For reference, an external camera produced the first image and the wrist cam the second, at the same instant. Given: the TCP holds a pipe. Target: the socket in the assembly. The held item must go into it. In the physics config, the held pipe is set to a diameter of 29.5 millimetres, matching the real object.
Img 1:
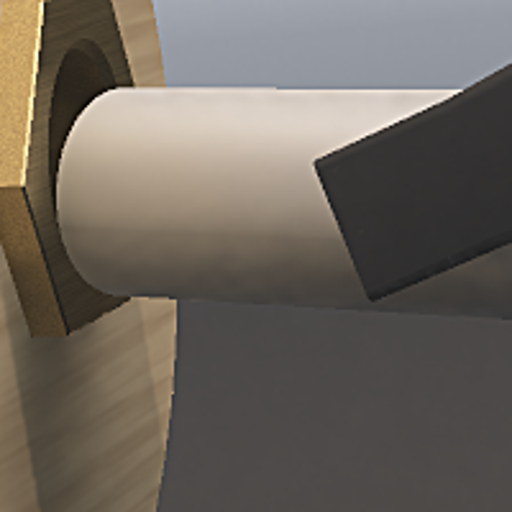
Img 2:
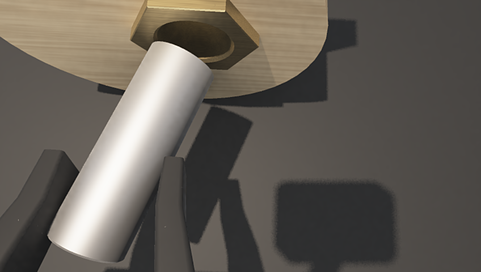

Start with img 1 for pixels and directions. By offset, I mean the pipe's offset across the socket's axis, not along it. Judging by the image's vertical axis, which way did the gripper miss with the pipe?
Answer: Down
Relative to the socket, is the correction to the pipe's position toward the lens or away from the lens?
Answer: Away from the lens
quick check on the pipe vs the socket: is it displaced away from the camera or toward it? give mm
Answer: toward the camera, 4 mm
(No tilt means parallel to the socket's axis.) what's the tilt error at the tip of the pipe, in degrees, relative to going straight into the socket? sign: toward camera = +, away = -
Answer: -20.8°
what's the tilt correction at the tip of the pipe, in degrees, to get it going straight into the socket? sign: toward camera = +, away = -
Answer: +20.8°
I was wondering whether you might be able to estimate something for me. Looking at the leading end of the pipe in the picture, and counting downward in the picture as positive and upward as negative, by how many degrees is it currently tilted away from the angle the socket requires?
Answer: -3.1°
